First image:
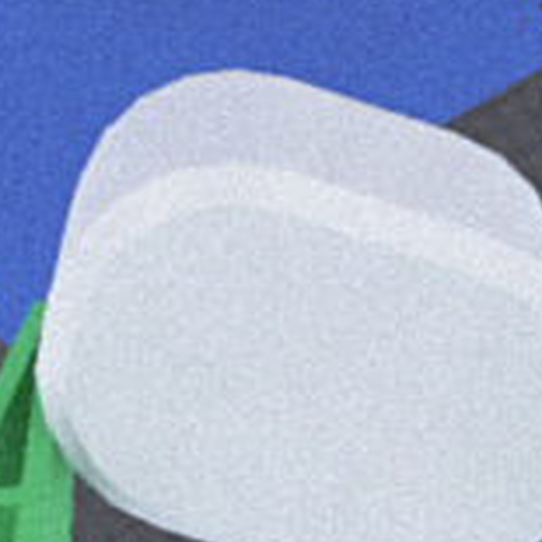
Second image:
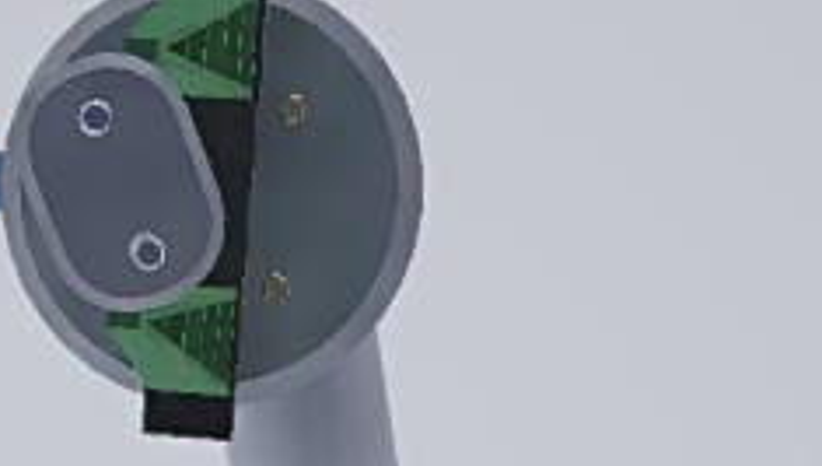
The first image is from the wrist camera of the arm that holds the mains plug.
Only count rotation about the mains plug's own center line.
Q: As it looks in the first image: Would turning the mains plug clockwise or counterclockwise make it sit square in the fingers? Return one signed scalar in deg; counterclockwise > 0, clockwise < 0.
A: +26
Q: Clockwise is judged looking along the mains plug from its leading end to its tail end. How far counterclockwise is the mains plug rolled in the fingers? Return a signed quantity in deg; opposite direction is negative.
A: +26
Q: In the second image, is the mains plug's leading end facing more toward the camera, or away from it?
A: toward
